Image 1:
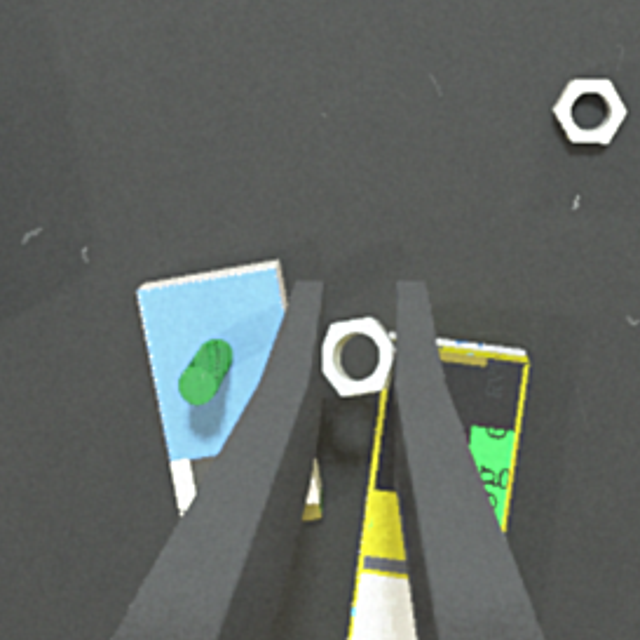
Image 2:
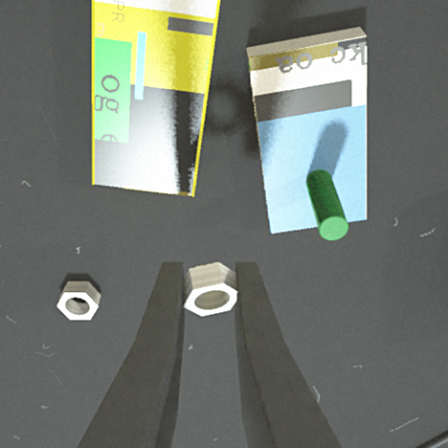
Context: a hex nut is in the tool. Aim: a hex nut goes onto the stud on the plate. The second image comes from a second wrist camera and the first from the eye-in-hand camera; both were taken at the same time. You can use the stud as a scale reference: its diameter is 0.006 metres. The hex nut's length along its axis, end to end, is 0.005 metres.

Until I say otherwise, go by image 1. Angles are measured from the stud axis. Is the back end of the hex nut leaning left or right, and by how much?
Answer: Left, 9.1°
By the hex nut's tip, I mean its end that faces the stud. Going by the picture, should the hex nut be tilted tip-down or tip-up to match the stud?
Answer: tip-up
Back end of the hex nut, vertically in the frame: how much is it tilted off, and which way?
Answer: 15.7°, up
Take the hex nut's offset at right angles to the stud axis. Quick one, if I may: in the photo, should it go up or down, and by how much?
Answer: Down, 6.1 mm
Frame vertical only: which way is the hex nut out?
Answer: Toward the top
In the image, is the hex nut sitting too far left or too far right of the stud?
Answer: Right
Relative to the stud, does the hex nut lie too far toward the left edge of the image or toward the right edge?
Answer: It lies too far toward the right edge.
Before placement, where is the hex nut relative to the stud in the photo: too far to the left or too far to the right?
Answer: It's too far to the right.
